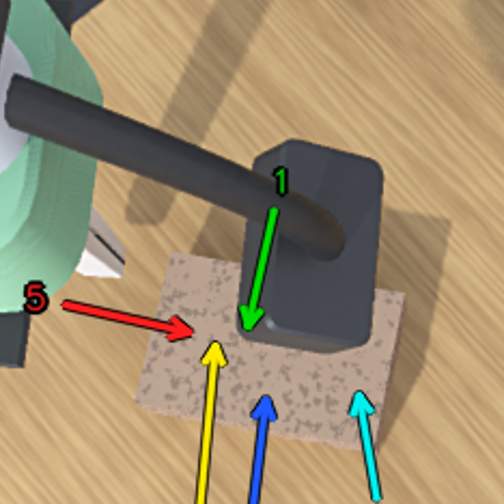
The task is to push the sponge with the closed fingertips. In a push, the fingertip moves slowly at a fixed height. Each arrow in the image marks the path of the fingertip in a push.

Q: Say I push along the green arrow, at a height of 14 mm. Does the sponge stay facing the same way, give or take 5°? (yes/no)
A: no
